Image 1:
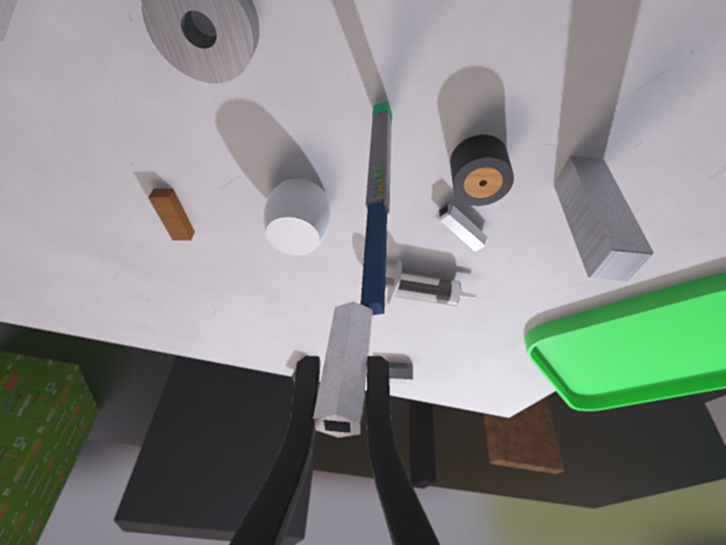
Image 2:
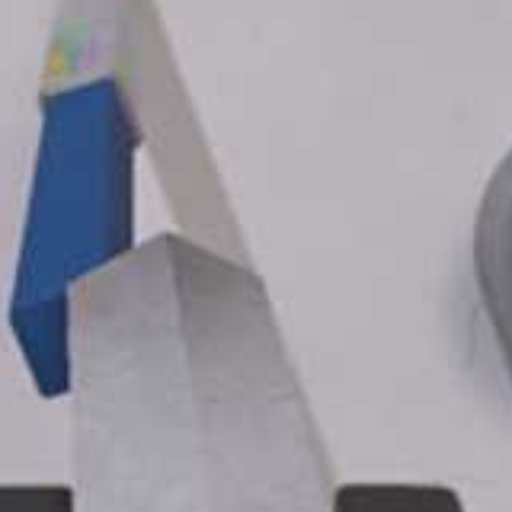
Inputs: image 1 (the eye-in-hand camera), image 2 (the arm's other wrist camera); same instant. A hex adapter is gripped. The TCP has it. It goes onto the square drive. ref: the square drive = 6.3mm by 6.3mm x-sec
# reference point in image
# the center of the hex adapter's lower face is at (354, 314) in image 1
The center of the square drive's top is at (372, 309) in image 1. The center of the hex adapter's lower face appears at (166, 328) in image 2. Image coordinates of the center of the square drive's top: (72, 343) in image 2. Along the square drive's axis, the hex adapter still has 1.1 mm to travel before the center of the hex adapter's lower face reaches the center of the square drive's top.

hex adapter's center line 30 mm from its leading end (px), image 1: (340, 404)
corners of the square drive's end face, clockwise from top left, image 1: (359, 305), (379, 302), (385, 313), (366, 316)
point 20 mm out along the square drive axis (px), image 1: (369, 368)
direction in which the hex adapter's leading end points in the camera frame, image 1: [0.09, -0.72, 0.69]
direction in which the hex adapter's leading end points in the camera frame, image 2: [-0.10, -0.54, 0.84]
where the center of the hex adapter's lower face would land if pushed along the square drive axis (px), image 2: (165, 321)
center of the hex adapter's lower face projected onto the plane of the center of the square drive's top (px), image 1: (354, 311)

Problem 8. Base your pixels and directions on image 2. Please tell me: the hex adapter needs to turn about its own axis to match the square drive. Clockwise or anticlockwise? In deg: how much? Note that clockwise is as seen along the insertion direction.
anticlockwise, 18°

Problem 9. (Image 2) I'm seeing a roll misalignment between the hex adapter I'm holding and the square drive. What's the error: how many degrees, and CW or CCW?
18° CW

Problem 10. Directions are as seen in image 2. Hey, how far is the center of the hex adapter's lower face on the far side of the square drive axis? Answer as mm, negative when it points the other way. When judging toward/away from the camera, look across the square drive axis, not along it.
-1.6

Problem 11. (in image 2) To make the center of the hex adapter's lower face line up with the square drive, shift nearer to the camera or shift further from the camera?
further

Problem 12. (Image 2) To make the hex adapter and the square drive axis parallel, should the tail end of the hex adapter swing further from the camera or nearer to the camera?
nearer

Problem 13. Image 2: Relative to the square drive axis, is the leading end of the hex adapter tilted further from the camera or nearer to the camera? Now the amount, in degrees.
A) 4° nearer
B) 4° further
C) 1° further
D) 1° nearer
A

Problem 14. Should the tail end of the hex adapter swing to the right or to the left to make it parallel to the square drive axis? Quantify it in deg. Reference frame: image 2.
left, 3°

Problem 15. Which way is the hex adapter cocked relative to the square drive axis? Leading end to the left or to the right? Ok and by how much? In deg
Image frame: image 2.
left, 3°

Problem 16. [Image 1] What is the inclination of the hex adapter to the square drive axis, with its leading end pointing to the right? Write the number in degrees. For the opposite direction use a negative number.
3

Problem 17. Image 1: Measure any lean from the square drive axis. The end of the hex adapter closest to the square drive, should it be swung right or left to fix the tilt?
It should be swung left.

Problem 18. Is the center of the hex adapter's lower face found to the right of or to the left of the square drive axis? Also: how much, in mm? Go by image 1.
left, 5.7 mm

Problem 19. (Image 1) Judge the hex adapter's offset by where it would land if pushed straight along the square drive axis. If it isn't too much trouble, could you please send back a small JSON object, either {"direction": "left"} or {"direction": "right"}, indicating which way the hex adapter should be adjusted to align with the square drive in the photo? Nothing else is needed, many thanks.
{"direction": "right"}
